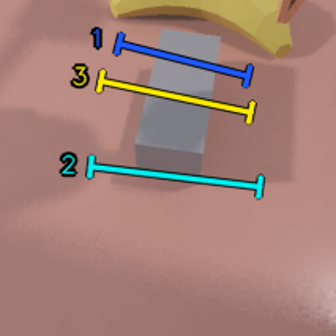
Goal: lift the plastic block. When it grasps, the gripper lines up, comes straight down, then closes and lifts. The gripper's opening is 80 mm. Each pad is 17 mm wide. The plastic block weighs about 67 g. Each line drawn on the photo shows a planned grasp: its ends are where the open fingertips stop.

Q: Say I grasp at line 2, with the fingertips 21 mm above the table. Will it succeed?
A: No.
